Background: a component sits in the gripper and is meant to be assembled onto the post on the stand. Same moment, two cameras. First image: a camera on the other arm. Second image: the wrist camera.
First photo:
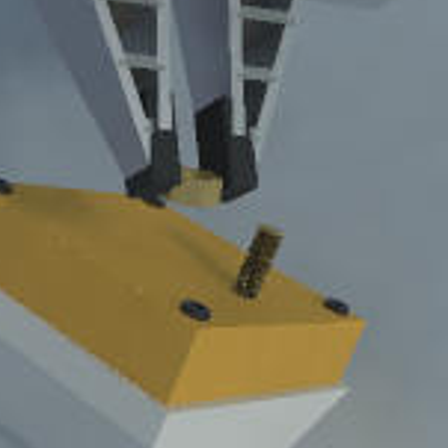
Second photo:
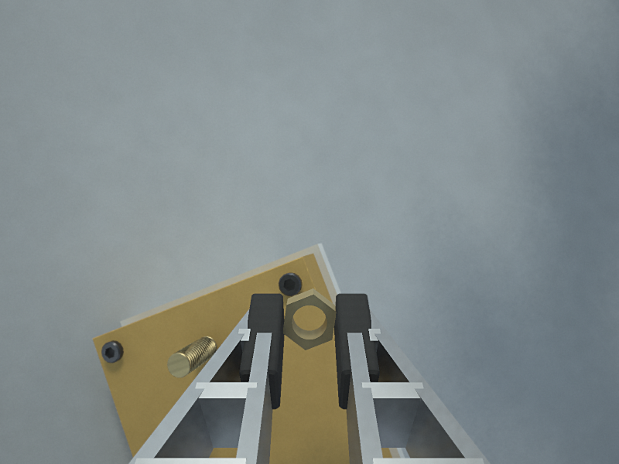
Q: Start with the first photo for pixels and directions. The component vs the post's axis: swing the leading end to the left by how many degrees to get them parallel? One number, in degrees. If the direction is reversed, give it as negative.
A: 12
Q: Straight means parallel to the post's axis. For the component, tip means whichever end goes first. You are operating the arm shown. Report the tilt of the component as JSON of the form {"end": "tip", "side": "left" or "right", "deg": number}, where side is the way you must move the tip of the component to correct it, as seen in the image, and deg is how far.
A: {"end": "tip", "side": "left", "deg": 12}
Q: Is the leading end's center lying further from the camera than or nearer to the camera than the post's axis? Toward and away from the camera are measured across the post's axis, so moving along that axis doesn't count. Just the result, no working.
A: nearer
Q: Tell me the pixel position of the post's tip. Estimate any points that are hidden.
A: (271, 229)
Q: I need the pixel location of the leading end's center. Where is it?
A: (188, 200)
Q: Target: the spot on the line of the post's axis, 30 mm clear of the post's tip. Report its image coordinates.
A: (328, 95)
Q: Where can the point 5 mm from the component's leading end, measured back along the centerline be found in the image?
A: (193, 173)
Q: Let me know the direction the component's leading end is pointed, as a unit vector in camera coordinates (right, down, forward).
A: [-0.17, 0.96, 0.21]
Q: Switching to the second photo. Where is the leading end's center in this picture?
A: (309, 314)
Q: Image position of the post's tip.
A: (178, 365)
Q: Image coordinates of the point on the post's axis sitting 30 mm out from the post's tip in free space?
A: (82, 428)
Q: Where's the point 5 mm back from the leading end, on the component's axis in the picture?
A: (309, 322)
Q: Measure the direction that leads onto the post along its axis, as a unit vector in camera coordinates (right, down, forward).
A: [0.18, 0.00, 0.98]
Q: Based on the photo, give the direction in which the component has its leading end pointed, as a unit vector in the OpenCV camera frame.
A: [0.00, -0.10, 1.00]
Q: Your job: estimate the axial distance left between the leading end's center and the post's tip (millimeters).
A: 5.0
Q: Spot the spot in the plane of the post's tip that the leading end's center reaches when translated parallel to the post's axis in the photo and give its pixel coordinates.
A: (313, 309)
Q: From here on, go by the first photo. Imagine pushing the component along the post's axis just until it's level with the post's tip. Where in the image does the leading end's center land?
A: (178, 224)
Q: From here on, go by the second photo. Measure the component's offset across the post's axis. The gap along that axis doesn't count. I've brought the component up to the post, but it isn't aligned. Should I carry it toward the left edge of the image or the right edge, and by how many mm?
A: The left edge, 31.6 mm
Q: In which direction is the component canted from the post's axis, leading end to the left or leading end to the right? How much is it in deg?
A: 10° left
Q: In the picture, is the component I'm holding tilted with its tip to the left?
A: Yes
